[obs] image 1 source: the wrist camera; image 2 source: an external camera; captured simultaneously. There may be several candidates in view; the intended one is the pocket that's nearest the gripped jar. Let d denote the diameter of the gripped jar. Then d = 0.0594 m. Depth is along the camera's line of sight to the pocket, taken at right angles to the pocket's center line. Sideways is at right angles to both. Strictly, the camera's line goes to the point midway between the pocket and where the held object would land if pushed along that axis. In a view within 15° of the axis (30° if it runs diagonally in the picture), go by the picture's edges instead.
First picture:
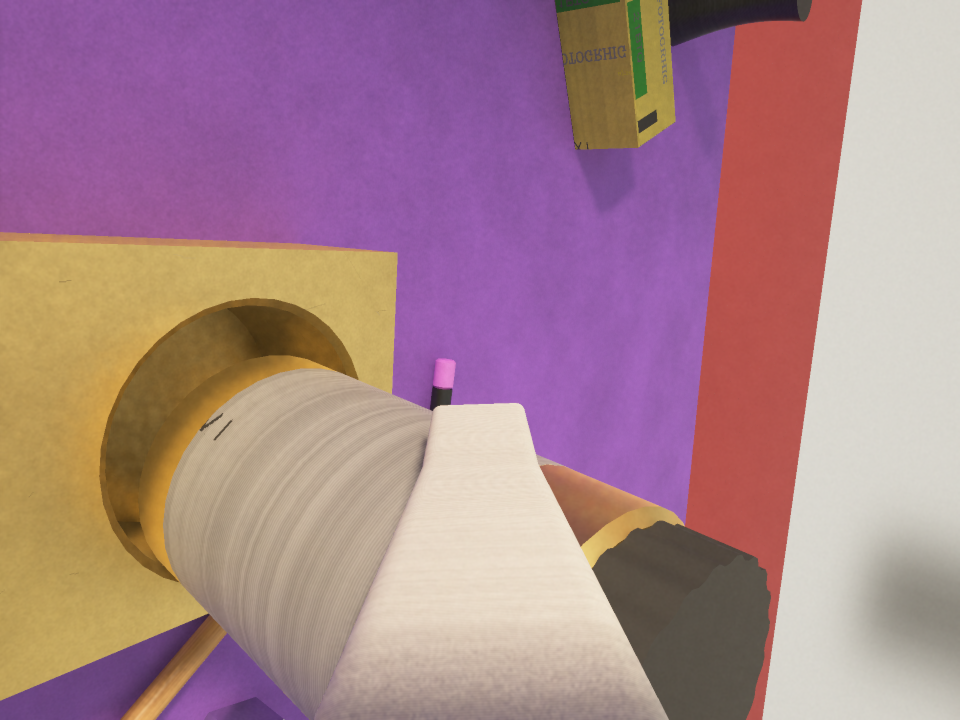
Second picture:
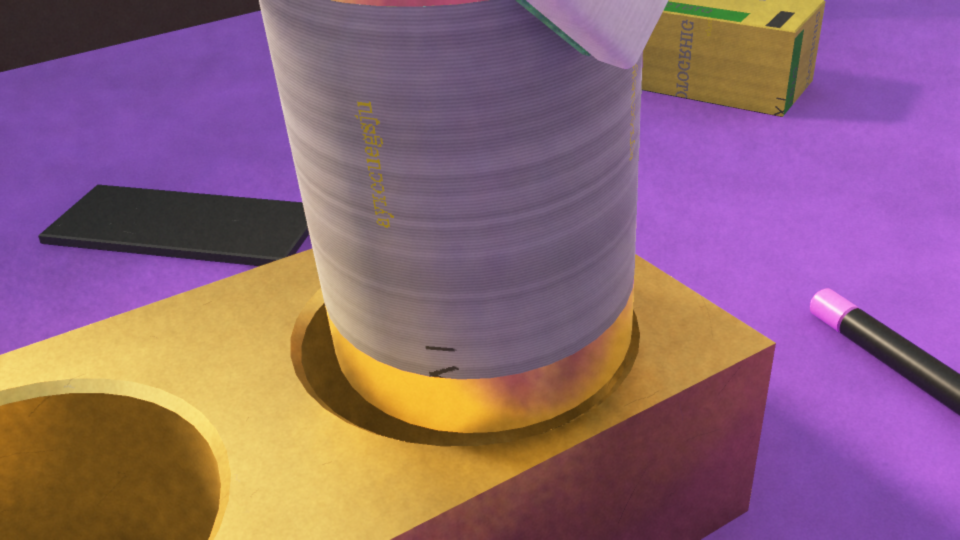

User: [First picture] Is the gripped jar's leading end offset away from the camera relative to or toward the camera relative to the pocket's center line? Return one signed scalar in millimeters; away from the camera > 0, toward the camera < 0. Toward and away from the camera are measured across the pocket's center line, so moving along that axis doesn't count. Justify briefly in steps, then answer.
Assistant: The first picture: leading end at x=261, y=470, pocket at x=252, y=442
The second picture: leading end at x=483, y=329, pocket at x=464, y=327
Let g be the gap along the axis, d the offset away from the first picture's camera, and s the offset downward in the first picture
s ≈ 5.3 mm
In the first picture it looks 4.7 mm out along the axis: 0.6 g + 0.8 d - 0.02 s = 4.7
In the second picture it looks -0.6 mm out along the axis: 0.81 g - 0.59 s = -0.6
Solving: g = 3.1 mm, d = 3.7 mm
=> 3.7

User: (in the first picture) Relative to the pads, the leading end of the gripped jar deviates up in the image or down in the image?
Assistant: up

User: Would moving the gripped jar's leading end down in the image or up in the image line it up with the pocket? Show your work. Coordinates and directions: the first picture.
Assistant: Leading end at x=261, y=470, pocket at x=252, y=442
Gap along the axis ≈ 3.1 mm
Pushed straight in, it lands at x=253, y=466
Its miss has a component of 22.0 px down in the image
Scale that way ≈ 4.15 px/mm
Offset = 22.0 / 4.15 = 5.3 mm
=> up

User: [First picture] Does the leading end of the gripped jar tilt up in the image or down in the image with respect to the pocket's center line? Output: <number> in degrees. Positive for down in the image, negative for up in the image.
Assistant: -6

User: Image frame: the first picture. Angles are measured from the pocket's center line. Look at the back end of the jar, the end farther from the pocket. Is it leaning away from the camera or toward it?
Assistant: Toward it

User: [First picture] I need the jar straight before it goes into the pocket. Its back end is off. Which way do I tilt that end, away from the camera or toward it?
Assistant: Away from the camera.

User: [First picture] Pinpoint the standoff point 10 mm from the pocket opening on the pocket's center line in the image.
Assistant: x=276, y=452

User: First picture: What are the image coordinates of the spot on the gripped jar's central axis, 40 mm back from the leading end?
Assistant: x=357, y=534

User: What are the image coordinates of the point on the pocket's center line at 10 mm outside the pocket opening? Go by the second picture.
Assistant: x=463, y=286

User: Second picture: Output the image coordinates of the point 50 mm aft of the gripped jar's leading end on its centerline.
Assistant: x=463, y=110

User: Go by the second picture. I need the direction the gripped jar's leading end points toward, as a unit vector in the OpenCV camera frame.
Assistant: [0.07, 0.78, 0.62]

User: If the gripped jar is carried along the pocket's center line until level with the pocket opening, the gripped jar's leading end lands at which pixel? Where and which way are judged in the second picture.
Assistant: x=483, y=341
